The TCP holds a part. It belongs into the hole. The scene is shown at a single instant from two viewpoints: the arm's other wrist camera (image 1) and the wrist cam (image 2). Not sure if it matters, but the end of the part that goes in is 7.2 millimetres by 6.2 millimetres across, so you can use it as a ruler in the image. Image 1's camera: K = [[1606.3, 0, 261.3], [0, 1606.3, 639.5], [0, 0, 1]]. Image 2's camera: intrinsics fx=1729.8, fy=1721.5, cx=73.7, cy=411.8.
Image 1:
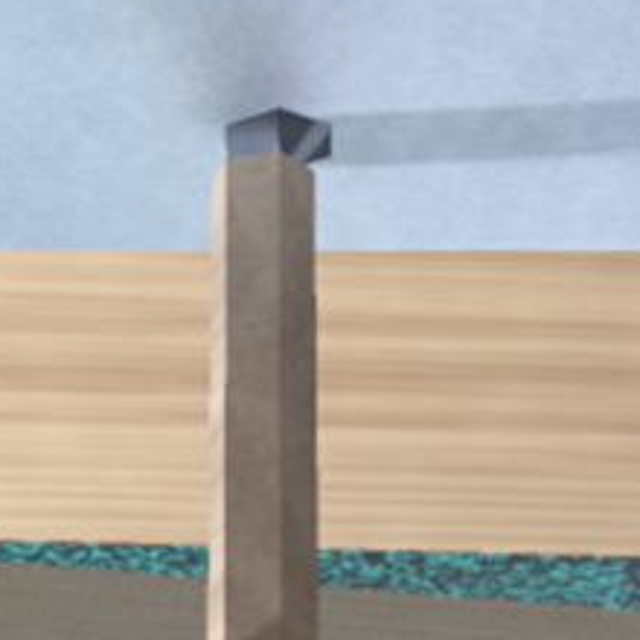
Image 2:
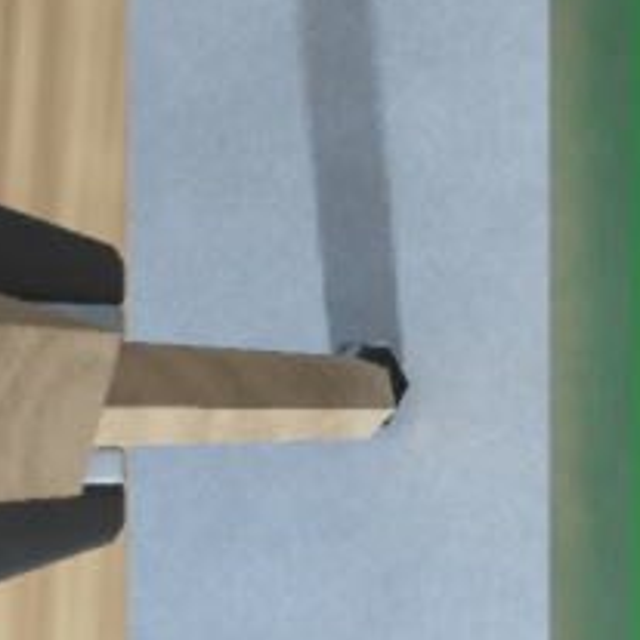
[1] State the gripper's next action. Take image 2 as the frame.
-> Turn the part 17° anticlockwise, as seen from its rear end. Move the part 1.1 mm toward the top of the picture and 0.6 mm further from the camera. Then guide it straight in.
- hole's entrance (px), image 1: (279, 141)
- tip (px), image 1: (263, 177)
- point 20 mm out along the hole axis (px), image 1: (280, 420)
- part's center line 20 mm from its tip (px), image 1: (263, 458)
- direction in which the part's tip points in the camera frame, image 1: [0.00, -0.97, 0.23]
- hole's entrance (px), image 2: (363, 384)
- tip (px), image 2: (358, 397)
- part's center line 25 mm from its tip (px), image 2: (218, 394)
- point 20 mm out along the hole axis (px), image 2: (258, 381)
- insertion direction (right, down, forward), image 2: [0.54, 0.00, 0.84]
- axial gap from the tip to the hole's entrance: 2.4 mm
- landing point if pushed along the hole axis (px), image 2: (369, 397)
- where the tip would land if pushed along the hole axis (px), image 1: (263, 145)
